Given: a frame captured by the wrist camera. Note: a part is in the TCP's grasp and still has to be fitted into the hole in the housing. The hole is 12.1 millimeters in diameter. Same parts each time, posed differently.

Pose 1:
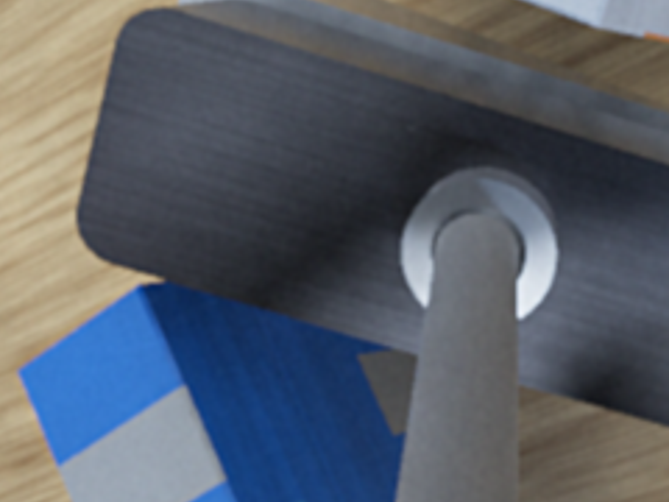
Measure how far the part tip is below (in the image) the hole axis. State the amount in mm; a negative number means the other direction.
-0.6
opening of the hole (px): (479, 254)
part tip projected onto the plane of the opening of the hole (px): (478, 249)

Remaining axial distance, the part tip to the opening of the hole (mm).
Hard to tell from nearly end-on: probably 0 to 14 mm. A look from the side would help.

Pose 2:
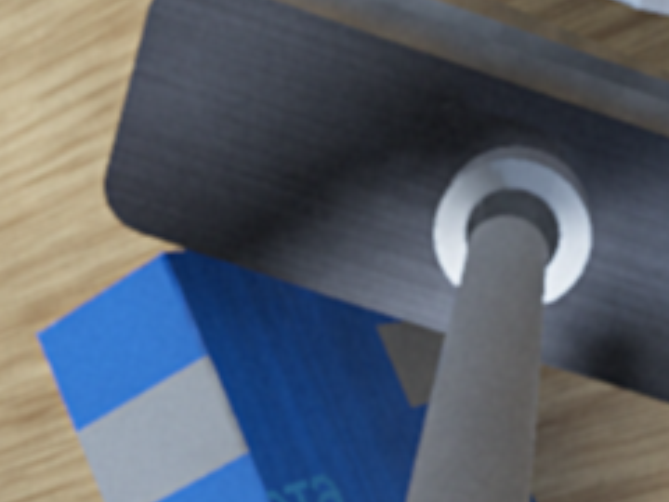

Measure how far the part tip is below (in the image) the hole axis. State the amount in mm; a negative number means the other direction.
2.2
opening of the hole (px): (512, 235)
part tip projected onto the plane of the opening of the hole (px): (507, 252)

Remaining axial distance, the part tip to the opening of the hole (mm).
Hard to tell from nearly end-on: probably 0 to 12 mm. A look from the side would help.

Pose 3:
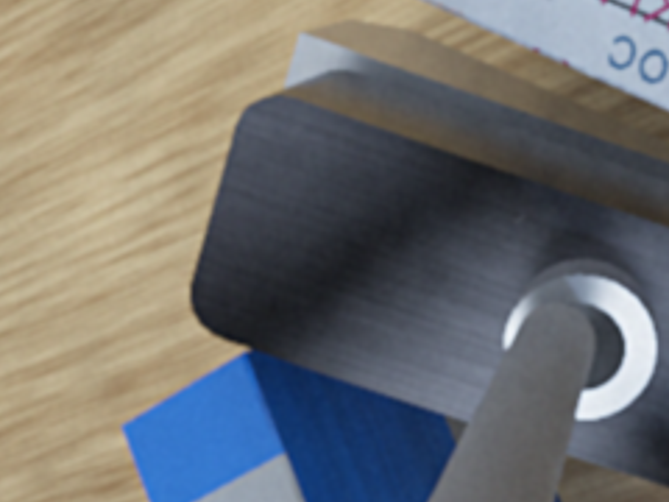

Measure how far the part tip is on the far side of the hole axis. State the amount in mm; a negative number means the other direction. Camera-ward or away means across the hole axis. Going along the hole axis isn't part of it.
-0.5
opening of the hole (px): (580, 347)
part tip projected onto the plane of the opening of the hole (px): (556, 338)
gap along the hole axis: 1.8 mm

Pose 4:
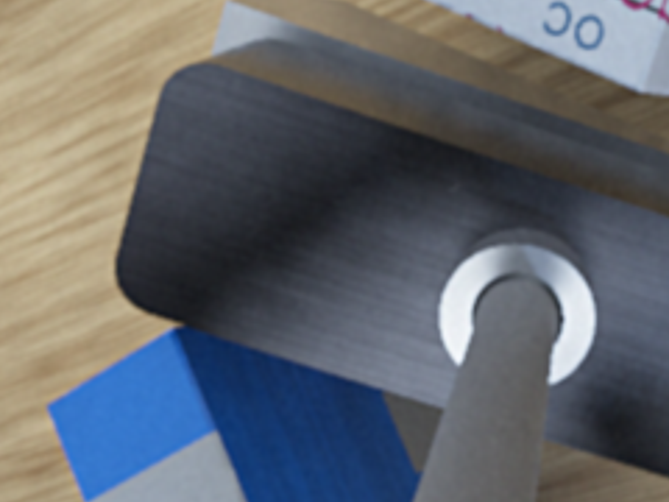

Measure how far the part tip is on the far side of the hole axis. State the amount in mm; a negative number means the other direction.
0.0
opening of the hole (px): (517, 318)
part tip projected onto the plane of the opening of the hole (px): (517, 318)
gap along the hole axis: 0.1 mm

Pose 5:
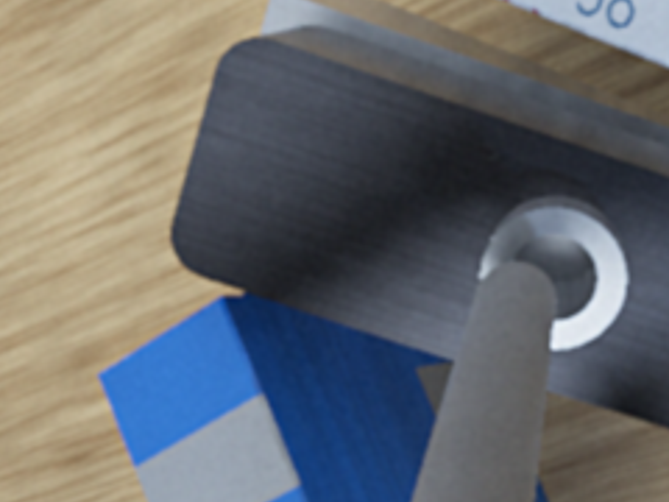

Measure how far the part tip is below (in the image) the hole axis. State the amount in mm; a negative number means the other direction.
0.4
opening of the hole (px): (553, 278)
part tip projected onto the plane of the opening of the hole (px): (521, 281)

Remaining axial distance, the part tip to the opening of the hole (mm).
Hard to tell from nearly end-on: probably 2 to 22 mm. A look from the side would help.

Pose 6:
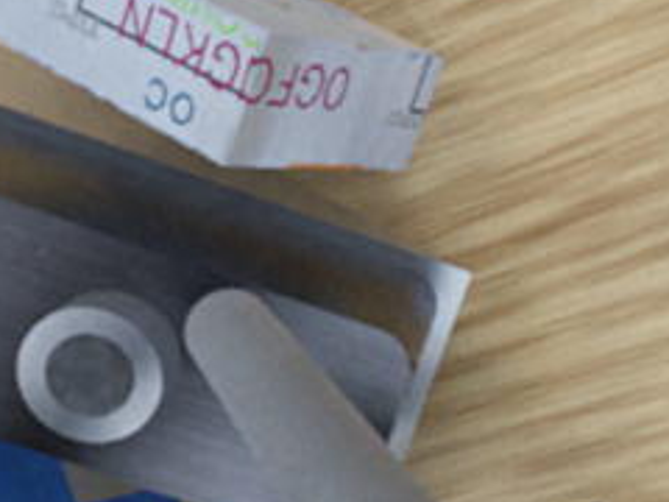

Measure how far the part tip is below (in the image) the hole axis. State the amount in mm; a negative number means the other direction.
-12.5
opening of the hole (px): (89, 375)
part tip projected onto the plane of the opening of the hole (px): (270, 285)
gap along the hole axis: 21.5 mm

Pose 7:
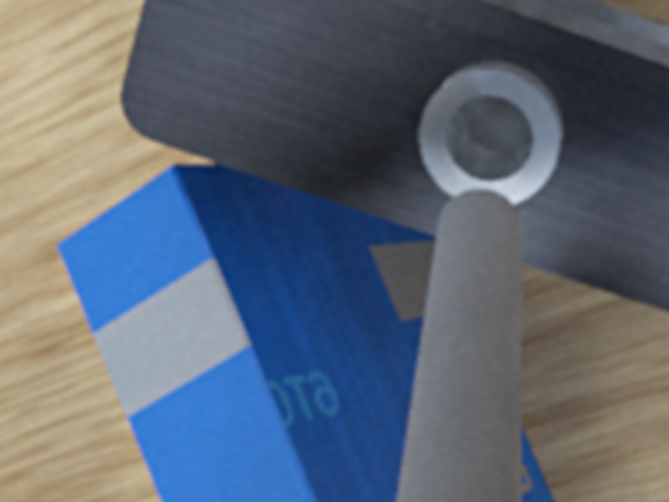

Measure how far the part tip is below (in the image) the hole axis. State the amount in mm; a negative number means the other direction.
7.1
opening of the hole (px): (489, 139)
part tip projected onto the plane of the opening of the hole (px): (496, 189)

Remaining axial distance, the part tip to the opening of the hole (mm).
Hard to tell from nearly end-on: probably 15 to 36 mm. A look from the side would help.

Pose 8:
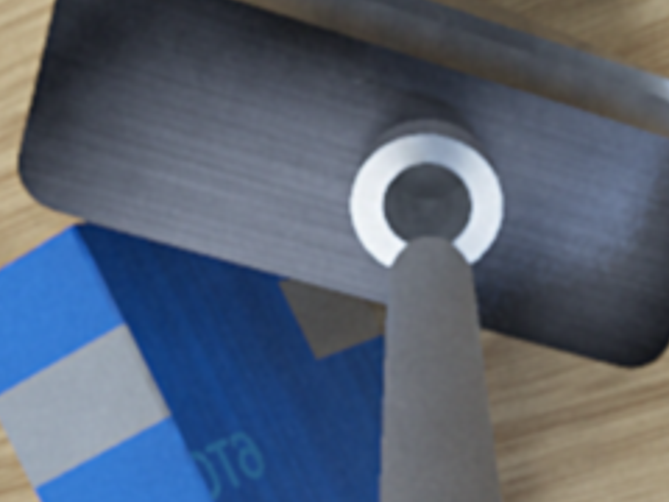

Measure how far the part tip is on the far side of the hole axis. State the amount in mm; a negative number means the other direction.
5.2
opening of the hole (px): (427, 206)
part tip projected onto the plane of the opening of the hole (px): (430, 244)
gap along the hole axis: 13.1 mm
